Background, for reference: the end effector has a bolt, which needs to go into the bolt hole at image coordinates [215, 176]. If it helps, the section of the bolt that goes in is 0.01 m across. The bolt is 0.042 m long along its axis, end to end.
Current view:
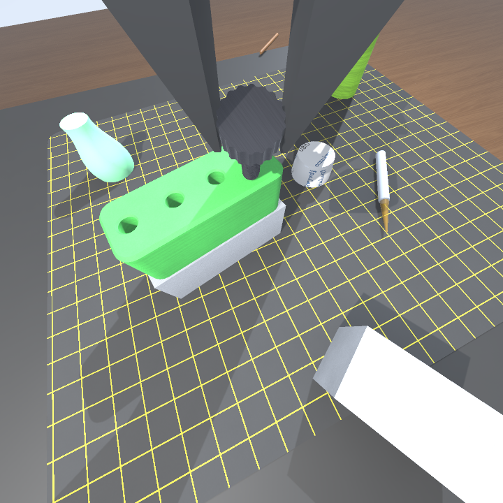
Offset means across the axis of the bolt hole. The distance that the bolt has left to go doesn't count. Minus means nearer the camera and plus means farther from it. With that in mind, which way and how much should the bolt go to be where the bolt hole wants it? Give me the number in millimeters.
+3.6 mm
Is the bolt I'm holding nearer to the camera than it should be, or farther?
It's nearer than it should be.
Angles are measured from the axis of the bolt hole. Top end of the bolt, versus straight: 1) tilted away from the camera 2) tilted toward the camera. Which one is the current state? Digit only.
2
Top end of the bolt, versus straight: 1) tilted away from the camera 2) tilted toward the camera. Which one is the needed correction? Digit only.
1
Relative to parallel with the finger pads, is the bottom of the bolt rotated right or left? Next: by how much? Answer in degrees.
0 degrees
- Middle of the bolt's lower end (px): [250, 171]
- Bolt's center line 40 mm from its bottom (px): [251, 123]
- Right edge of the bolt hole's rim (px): [224, 175]
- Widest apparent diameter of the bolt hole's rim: 18 px
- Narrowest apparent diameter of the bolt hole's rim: 13 px
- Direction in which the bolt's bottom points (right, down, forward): [-0.02, 0.01, 1.00]
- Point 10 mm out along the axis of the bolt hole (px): [211, 162]
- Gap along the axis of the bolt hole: 3.1 mm
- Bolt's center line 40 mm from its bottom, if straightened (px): [245, 86]
